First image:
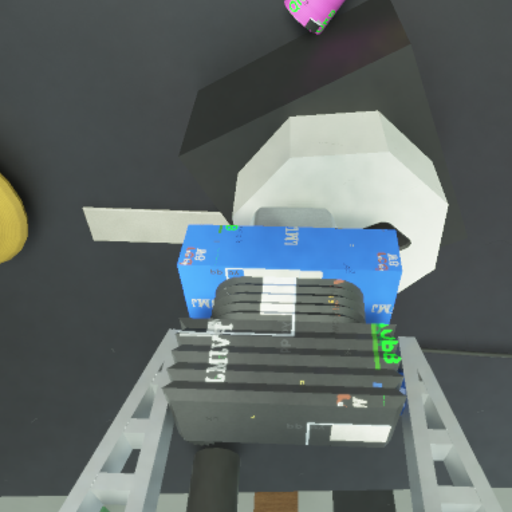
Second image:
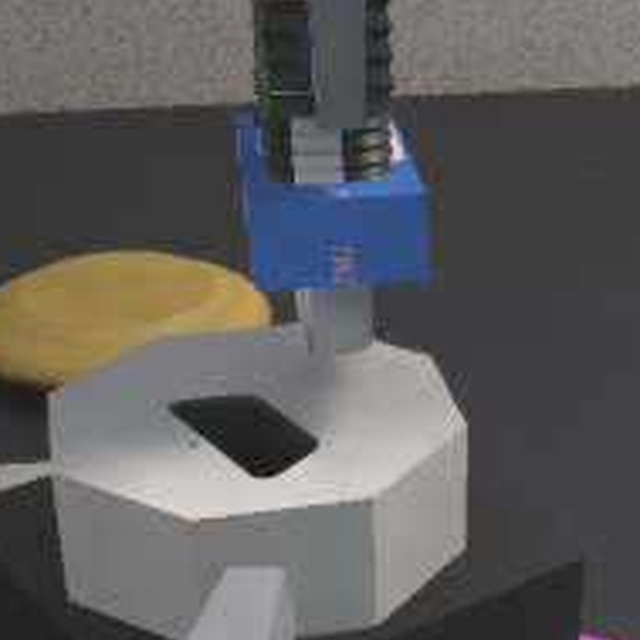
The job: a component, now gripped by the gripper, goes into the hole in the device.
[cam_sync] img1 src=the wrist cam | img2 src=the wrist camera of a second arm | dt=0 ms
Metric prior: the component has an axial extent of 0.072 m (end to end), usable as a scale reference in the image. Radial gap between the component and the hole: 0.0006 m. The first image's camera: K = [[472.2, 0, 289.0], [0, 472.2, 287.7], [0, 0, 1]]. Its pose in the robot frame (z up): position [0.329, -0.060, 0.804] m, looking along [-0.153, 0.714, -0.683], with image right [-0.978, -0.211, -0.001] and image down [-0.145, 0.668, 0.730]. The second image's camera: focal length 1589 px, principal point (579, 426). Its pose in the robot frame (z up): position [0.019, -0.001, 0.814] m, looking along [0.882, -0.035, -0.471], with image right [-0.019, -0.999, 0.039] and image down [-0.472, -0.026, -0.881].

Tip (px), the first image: (293, 222)
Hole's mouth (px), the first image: (359, 247)
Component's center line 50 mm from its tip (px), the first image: (287, 346)
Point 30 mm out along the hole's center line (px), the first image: (368, 308)
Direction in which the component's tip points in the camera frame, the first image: [0.04, -0.74, 0.67]
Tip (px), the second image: (334, 328)
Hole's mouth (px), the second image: (248, 429)
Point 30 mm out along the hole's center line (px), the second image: (238, 279)
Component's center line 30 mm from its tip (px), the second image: (325, 182)
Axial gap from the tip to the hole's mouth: 8.1 mm
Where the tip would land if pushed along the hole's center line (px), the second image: (335, 365)
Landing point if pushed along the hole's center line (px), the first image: (293, 207)
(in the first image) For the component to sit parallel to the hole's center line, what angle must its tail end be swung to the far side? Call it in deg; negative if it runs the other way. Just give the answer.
-1
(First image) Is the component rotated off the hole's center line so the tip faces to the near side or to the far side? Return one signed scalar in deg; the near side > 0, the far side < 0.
1
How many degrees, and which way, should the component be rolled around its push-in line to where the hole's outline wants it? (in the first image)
27° counterclockwise.
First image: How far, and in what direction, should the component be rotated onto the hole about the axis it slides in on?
27 degrees counterclockwise
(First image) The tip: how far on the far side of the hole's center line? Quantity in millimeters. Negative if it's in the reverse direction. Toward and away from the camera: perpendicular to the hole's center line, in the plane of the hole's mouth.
-21.3
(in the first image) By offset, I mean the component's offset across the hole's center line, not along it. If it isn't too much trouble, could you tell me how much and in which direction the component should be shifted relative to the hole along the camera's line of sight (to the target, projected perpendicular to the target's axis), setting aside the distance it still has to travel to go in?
21.3 mm away from the camera
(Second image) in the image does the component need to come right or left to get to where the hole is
left
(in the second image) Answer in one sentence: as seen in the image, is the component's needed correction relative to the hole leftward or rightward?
Its needed correction is leftward.
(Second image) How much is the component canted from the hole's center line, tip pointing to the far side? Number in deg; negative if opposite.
-2
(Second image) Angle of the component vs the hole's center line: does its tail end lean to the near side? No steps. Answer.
No
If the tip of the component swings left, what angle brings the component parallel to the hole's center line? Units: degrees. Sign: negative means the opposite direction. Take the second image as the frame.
1
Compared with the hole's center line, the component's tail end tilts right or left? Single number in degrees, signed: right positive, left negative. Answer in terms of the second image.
-1
